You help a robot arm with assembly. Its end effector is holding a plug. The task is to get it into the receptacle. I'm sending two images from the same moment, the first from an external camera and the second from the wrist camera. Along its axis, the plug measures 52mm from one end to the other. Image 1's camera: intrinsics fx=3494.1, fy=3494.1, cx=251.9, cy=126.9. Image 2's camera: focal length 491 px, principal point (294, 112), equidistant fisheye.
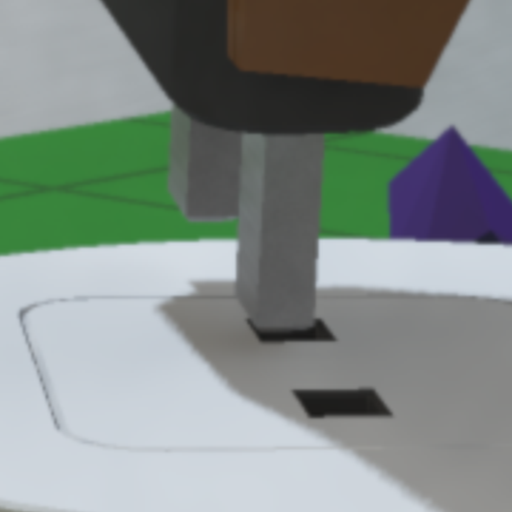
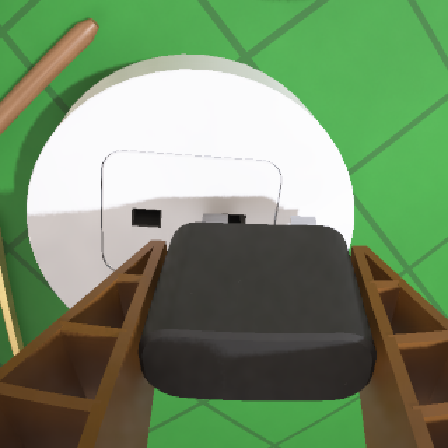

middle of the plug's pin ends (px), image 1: (236, 260)
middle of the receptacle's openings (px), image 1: (315, 364)
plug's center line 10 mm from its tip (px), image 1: (243, 126)
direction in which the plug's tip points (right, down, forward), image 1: [-0.05, 0.95, 0.31]
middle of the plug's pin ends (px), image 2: (259, 220)
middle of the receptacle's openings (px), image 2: (188, 220)
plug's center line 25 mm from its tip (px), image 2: (258, 278)
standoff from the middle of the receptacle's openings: 3.6 mm
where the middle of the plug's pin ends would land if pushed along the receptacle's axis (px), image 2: (257, 214)
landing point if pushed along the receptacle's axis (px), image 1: (235, 310)
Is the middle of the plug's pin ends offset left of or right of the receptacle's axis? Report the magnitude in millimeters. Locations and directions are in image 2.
17.9 mm right
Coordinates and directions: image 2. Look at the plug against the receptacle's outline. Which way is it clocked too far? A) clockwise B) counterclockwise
B
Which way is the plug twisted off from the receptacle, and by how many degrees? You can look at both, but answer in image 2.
Counterclockwise, 5.9°
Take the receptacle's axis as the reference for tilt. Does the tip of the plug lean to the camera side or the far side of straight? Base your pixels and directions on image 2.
It leans to the far side, by 1.9°.
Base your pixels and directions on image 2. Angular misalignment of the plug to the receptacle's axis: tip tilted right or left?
right
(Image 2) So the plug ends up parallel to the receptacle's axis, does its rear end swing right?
yes
